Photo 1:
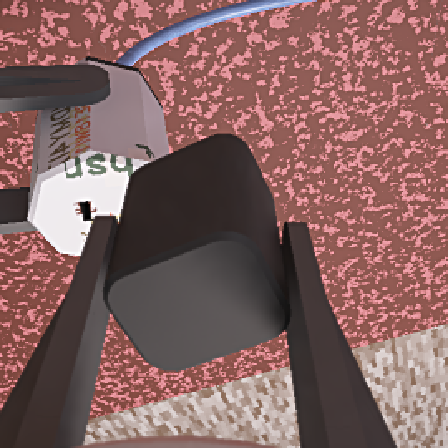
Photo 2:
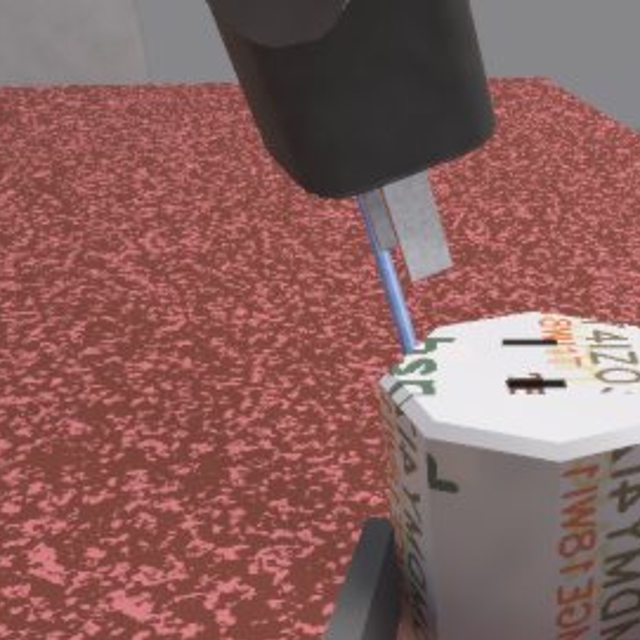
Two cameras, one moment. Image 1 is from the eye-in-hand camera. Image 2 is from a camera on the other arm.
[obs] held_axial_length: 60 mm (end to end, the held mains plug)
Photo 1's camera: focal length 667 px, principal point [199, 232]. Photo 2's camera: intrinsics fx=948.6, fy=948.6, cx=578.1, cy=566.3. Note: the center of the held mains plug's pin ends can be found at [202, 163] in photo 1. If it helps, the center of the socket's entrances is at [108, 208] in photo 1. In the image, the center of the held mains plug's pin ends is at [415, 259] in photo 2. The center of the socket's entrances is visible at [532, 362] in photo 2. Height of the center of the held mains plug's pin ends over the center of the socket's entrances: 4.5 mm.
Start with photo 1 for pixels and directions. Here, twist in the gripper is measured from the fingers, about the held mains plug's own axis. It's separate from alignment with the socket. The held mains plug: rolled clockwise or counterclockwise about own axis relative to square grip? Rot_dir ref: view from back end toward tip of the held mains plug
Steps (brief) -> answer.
Across its tip, its midline runs from [177, 173] to [227, 152]
Square in the fingers, that would run from [174, 162] to [230, 164]
So it's rolled about 28° counterclockwise
So: Counterclockwise
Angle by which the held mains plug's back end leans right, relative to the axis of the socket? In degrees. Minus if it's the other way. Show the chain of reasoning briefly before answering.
Tip at [202, 163]
50 mm back along its center line: [198, 278]
If it were straight, that would be at [234, 316]
The difference has a component of 33.7 px left
At about 5.02 px/mm, that's 33.7 / 5.02 = 6.7 mm
Its back end leans asin(6.7 / 50) = 8° that way, so its tip points right
So: -8
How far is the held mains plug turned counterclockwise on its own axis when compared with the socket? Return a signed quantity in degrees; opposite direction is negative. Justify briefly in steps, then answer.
Across its tip, its midline runs from [177, 173] to [227, 152]
Matched to the socket, that would run from [175, 164] to [230, 161]
So it's rolled about 22° counterclockwise
So: 22
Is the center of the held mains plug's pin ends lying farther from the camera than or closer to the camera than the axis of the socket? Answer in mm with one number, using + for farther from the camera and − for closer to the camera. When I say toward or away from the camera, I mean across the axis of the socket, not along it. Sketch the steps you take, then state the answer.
Photo 1: tip at [202, 163], socket at [108, 208]
Photo 2: tip at [415, 259], socket at [532, 362]
Let g be the gap along the axis, d the offset away from photo 1's camera, and s the offset to the right in photo 1
s ≈ 26.1 mm
In photo 1 it looks -10.6 mm out along the axis: 0.67 g + 0.74 d - 0.08 s = -10.6
In photo 2 it looks -17.2 mm across the axis (right is positive): 1.0 d - 0.06 s = -17.2
Solving: g = 4.6 mm, d = -15.6 mm
So: -15.6
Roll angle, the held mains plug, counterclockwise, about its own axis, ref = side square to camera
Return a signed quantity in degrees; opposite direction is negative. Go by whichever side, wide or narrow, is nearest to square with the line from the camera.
28
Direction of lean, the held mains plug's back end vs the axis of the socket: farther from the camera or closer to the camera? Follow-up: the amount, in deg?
13 degrees closer
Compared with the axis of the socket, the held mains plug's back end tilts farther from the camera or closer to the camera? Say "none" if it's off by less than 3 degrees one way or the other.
Closer
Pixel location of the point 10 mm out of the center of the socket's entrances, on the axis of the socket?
[110, 233]
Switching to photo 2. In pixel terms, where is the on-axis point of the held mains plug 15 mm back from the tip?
[383, 156]
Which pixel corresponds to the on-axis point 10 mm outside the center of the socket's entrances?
[533, 285]
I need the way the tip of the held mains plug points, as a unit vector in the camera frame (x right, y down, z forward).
[0.17, 0.70, 0.70]
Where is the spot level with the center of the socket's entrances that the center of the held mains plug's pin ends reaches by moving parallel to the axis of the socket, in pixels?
[417, 289]
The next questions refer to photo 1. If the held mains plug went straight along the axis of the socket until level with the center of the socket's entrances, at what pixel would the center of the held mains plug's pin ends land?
[200, 152]
